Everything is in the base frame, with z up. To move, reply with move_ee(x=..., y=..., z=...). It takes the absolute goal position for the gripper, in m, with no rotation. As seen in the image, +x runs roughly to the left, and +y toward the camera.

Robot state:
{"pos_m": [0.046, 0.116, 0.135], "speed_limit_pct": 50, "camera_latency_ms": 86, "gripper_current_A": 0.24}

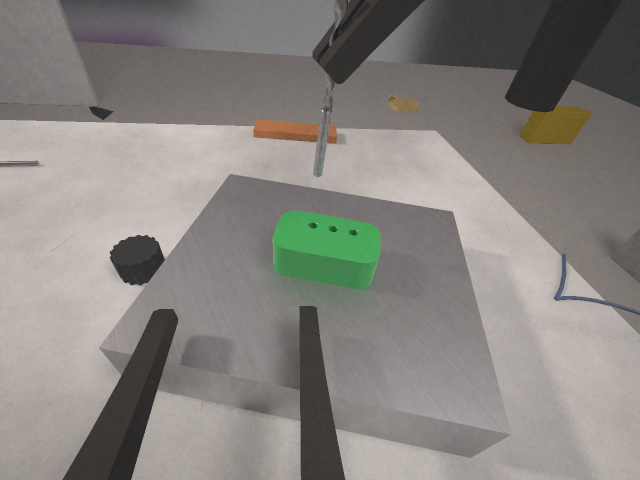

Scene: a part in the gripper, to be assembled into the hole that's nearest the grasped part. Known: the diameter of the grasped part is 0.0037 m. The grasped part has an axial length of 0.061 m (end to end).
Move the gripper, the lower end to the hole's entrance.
move_ee(x=0.046, y=0.118, z=0.110)
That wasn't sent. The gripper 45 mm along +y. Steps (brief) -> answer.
Now at [0.046, 0.116, 0.135]
Move by [0.000, 0.045, 0.000]
x: 0.046 + 0.000 = 0.046
y: 0.116 + 0.045 = 0.161
z: 0.135 + 0.000 = 0.135
=> move_ee(x=0.046, y=0.161, z=0.135)
